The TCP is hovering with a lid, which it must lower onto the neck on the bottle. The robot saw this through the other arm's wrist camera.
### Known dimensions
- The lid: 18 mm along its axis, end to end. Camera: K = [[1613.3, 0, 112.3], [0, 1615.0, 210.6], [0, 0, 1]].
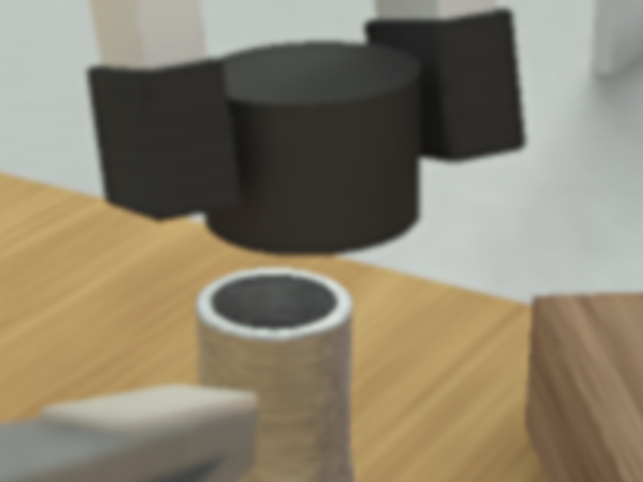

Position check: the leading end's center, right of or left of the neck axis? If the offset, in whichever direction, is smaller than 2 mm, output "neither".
right
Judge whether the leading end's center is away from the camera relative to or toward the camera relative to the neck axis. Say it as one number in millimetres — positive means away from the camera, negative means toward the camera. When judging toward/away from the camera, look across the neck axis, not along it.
-11.1
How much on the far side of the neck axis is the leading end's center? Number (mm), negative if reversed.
-11.1
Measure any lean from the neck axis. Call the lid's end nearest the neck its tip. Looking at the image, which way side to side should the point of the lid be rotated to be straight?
Left
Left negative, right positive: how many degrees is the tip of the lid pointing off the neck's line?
1.8°
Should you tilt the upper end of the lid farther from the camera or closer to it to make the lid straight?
closer
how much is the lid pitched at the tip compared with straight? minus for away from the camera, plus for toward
+2.1°
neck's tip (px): (273, 300)
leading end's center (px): (311, 216)
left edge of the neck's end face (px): (195, 300)
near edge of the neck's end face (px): (273, 337)
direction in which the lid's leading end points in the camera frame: [0.07, 0.93, 0.35]
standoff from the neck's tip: 16.5 mm
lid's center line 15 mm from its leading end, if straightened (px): (311, 94)
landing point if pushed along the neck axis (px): (311, 342)
